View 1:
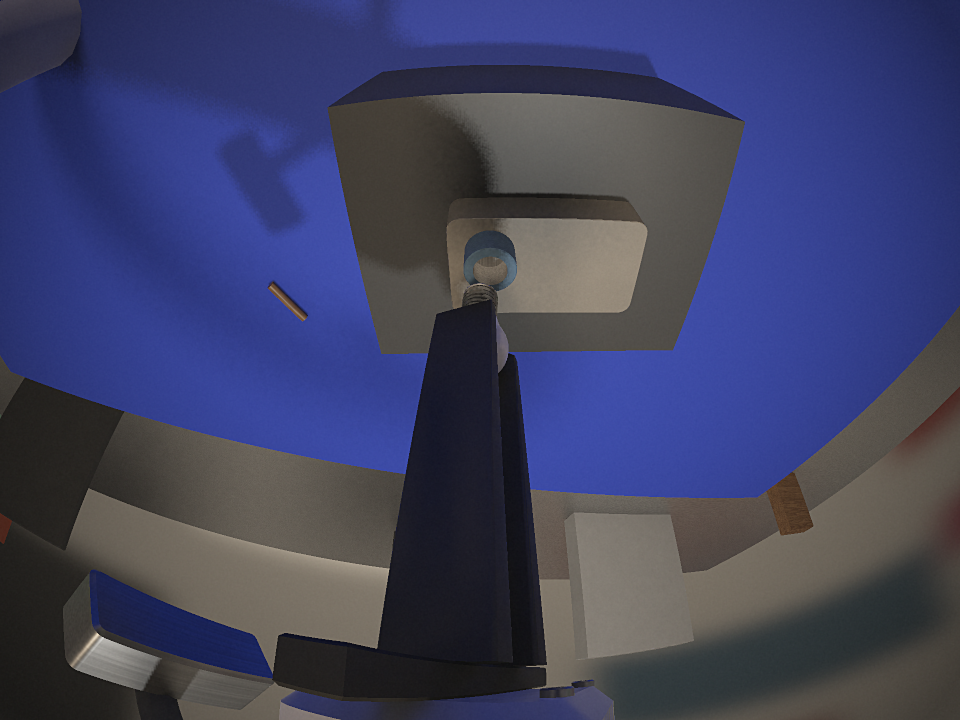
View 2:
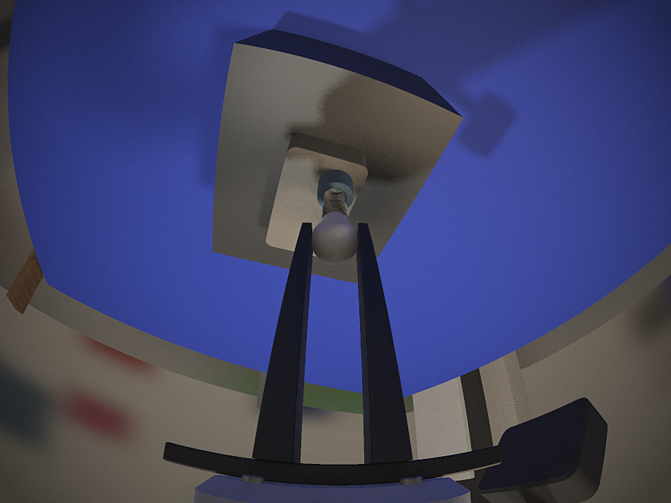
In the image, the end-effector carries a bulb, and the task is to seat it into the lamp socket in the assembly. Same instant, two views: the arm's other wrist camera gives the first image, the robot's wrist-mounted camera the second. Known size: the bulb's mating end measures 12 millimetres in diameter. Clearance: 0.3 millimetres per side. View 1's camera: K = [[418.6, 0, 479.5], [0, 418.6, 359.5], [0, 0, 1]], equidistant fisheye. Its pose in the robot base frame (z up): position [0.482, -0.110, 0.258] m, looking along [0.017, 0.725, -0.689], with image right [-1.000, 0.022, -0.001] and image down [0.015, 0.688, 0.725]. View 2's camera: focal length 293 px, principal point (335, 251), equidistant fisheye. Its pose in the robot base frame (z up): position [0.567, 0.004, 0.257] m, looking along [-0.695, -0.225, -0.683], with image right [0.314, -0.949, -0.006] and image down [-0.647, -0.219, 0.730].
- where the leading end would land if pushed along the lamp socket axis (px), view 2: (335, 192)
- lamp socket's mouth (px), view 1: (490, 271)
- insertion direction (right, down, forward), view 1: [0.00, -0.73, 0.69]
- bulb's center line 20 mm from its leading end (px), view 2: (334, 233)
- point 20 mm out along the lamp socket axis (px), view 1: (491, 306)
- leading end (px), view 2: (334, 207)
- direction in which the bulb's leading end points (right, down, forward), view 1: [0.07, -0.74, 0.67]
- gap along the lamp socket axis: 13.0 mm

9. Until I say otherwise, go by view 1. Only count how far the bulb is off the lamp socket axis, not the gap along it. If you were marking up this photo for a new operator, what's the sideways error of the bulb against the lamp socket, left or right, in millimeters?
Left, 3.4 mm
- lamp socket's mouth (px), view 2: (335, 197)
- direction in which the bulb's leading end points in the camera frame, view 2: [0.00, -0.68, 0.74]
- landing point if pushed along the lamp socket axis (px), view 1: (480, 274)

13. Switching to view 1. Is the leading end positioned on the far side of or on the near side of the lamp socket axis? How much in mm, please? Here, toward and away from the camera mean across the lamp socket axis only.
far side, 1.2 mm
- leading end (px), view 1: (480, 296)
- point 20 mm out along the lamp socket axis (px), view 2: (335, 222)
